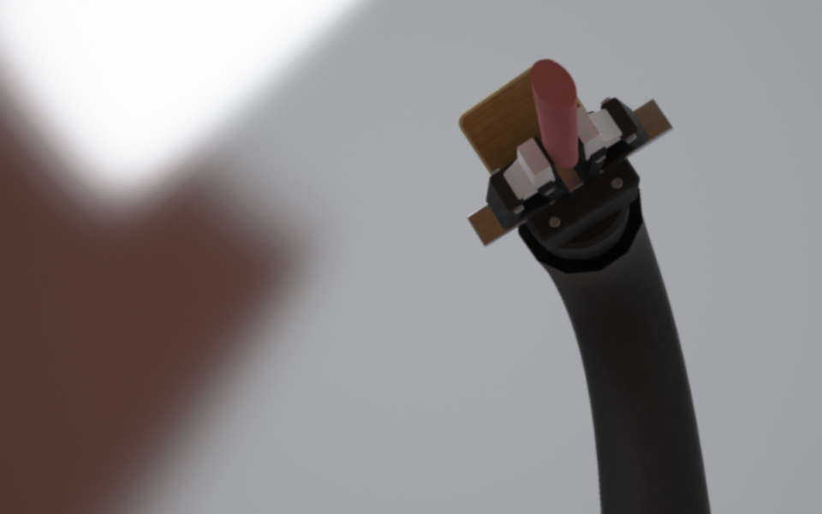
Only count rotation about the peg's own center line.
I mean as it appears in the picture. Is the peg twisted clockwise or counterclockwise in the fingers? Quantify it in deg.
5° counterclockwise
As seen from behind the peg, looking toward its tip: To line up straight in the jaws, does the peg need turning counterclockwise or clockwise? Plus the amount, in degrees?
5° counterclockwise
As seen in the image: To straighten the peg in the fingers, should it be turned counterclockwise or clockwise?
clockwise
